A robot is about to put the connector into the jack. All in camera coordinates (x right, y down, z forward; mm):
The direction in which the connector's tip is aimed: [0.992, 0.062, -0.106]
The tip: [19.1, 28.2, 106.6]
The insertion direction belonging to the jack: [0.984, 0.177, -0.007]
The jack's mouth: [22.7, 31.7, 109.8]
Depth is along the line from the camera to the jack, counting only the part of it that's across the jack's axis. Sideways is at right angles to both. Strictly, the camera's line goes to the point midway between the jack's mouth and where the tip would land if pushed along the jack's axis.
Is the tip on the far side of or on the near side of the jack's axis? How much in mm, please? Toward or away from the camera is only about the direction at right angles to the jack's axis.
near side, 3.7 mm
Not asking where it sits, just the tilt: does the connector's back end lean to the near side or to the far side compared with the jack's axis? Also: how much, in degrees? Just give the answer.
far side, 7.1°
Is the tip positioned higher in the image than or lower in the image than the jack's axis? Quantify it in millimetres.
higher, 1.9 mm
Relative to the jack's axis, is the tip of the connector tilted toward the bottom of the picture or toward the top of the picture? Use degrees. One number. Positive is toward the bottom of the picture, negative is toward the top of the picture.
-5.0
